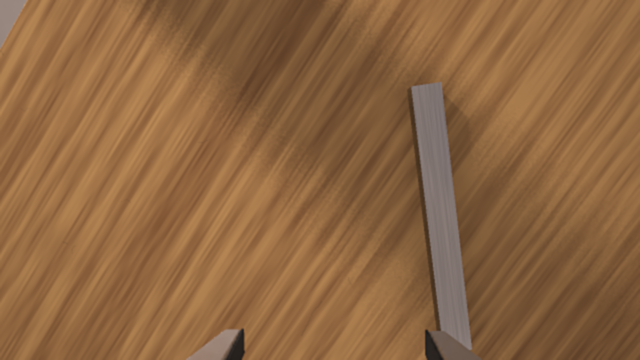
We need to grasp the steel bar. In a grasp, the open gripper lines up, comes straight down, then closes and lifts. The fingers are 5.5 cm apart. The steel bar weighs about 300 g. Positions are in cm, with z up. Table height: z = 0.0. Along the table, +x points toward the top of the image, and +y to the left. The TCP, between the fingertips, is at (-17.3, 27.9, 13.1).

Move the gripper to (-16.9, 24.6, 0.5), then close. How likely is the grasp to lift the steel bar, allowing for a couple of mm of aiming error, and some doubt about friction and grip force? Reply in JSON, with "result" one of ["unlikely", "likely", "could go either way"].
{"result": "unlikely"}

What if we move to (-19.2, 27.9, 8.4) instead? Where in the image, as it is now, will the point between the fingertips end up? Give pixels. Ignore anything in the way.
(333, 327)
